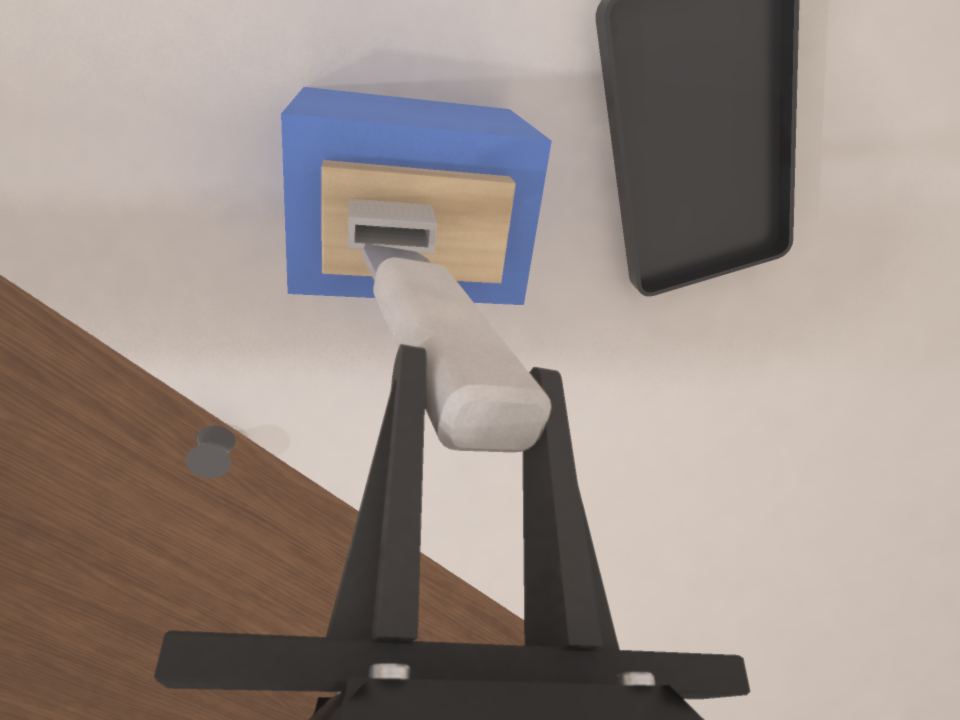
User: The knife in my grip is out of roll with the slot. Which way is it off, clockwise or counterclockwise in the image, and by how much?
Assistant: Clockwise, by 8.7°.

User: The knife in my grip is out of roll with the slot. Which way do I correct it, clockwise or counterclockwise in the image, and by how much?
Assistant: Counterclockwise, by 8.7°.

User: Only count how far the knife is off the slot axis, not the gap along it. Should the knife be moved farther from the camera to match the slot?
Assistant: No

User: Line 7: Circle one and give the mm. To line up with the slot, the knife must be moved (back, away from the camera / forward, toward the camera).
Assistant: Forward, toward the camera, 2.1 mm

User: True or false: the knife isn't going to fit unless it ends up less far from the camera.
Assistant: True

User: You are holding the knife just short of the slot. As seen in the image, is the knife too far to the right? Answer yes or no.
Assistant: No

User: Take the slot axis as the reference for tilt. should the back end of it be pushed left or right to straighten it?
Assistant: left

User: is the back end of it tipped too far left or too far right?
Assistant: right

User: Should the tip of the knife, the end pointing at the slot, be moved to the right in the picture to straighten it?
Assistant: Yes
